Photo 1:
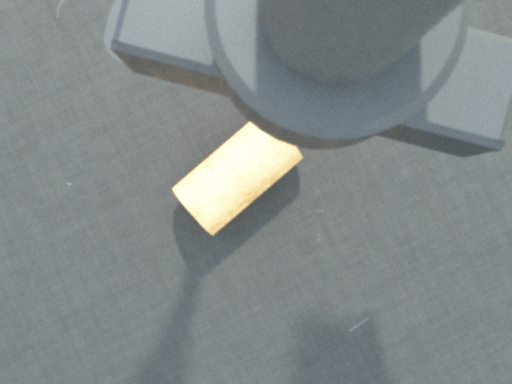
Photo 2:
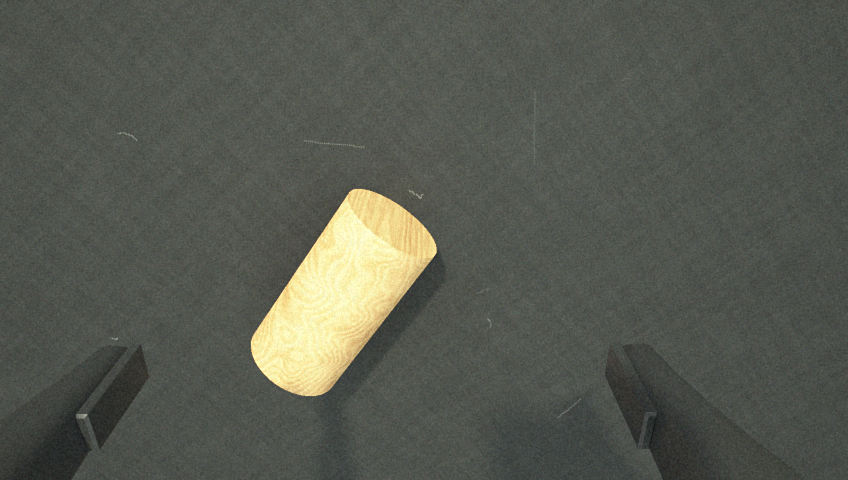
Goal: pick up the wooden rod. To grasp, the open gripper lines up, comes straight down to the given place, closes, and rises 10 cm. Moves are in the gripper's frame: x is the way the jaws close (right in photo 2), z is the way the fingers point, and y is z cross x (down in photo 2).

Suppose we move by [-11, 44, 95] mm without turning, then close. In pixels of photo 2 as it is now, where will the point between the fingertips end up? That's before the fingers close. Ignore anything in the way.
[371, 300]

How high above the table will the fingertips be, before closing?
17 mm

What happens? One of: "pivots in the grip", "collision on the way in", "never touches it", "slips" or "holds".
holds
